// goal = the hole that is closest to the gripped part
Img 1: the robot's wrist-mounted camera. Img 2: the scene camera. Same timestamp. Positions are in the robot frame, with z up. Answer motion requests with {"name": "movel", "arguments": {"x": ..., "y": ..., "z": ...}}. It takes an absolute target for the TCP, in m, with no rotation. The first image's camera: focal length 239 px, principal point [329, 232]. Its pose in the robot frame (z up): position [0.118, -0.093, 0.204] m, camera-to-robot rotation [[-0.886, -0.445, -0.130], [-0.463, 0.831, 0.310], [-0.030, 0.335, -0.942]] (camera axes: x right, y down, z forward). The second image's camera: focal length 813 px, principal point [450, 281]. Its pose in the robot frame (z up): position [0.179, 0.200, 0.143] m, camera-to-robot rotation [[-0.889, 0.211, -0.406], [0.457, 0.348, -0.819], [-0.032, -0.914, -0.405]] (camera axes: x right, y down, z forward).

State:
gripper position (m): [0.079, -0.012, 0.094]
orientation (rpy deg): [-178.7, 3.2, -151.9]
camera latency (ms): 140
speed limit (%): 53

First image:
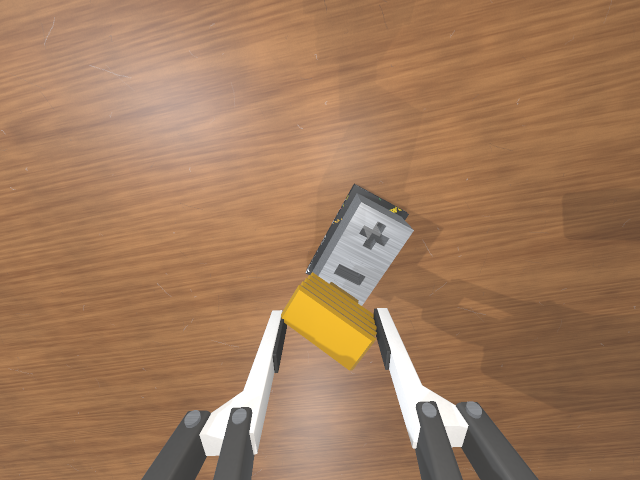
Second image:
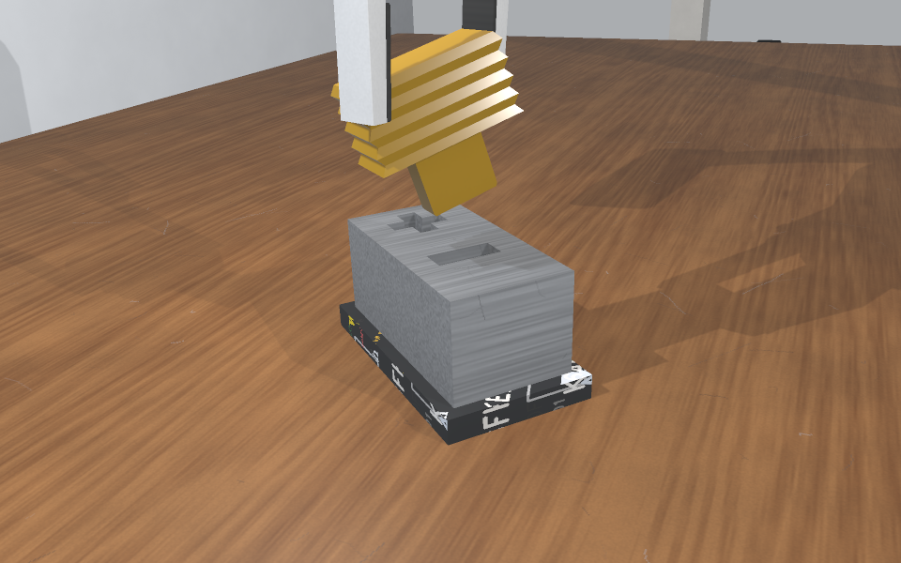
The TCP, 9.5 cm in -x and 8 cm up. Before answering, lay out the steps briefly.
Now at [0.079, -0.012, 0.094]
Move by [-0.095, 0.000, 0.080]
x: 0.079 - 0.095 = -0.016
y: -0.012 + 0.000 = -0.012
z: 0.094 + 0.080 = 0.174
So: {"name": "movel", "arguments": {"x": -0.016, "y": -0.012, "z": 0.174}}
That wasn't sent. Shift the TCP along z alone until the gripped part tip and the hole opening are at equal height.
{"name": "movel", "arguments": {"x": 0.079, "y": -0.012, "z": 0.073}}
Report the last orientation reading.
[-178.7, 3.2, -151.9]
